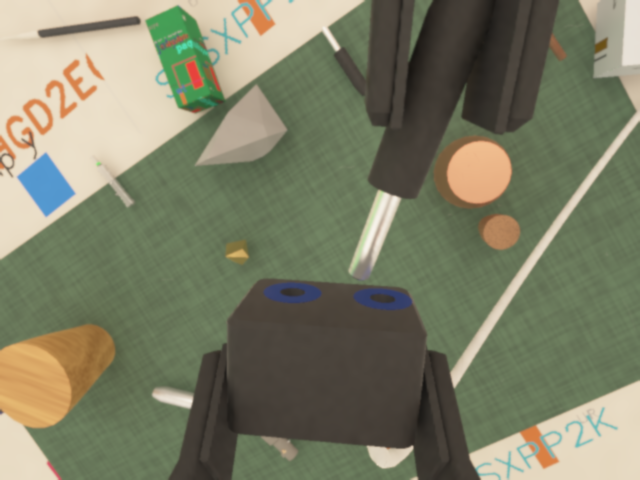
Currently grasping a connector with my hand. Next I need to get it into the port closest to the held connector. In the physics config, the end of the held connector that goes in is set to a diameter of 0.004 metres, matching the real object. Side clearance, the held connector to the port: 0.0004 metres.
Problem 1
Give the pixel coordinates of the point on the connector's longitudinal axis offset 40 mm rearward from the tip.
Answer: [448, 42]

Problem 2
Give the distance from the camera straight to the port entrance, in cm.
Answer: 7.5 cm

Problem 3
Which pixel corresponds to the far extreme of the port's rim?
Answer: [382, 294]

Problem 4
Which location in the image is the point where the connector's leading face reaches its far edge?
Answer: [358, 272]

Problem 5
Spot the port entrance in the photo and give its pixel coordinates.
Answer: [382, 298]

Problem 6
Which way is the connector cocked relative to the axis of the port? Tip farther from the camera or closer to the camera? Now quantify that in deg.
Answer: farther, 13.5 degrees

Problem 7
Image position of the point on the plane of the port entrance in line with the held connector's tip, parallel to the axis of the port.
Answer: [356, 296]

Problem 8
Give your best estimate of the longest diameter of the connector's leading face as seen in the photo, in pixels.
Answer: 15 px

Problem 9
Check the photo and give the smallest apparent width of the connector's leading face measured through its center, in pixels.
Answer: 8 px

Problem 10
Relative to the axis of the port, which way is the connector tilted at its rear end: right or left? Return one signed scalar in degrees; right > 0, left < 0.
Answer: 15.4

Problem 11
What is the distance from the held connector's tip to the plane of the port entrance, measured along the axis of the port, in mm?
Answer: 4 mm

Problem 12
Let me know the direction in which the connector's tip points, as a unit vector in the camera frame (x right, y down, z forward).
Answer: [-0.28, 0.85, 0.45]

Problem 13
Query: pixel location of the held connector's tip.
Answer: [357, 275]
